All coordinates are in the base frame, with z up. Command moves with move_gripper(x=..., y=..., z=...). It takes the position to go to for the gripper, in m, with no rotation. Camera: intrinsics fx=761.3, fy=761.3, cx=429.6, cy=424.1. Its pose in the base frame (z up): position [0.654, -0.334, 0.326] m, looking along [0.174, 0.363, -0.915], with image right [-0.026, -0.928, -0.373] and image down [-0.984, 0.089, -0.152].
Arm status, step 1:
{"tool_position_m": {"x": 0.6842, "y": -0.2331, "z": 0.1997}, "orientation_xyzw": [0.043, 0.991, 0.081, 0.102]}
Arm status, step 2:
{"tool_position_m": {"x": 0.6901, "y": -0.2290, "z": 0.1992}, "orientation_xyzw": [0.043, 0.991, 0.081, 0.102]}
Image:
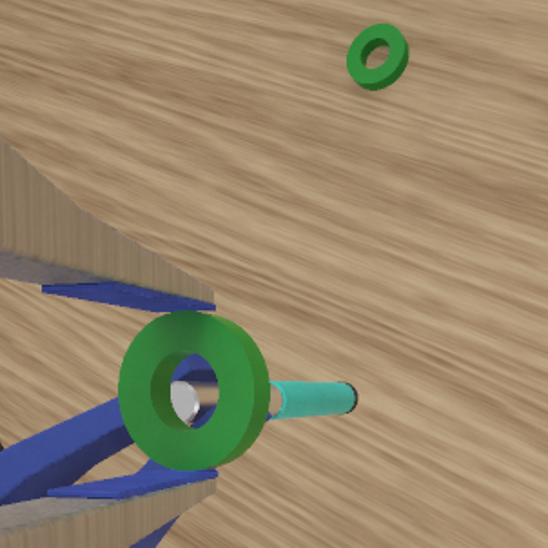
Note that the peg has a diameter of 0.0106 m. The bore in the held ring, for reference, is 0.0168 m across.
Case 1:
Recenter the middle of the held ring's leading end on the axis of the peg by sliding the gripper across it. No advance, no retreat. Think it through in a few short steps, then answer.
Now at {"x": 0.6901, "y": -0.2290, "z": 0.1992}
Move by {"x": -0.0015, "y": 0.0167, "z": 0.0017}
x: 0.6901 - 0.0015 = 0.6886
y: -0.2290 + 0.0167 = -0.2123
z: 0.1992 + 0.0017 = 0.2009
=> move_gripper(x=0.6886, y=-0.2123, z=0.2009)
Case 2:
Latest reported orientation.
[0.043, 0.991, 0.081, 0.102]
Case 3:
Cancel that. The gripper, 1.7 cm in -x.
move_gripper(x=0.6731, y=-0.2290, z=0.1992)
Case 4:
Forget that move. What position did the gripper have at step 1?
{"x": 0.6842, "y": -0.2331, "z": 0.1997}
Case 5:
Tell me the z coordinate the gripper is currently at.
0.1992
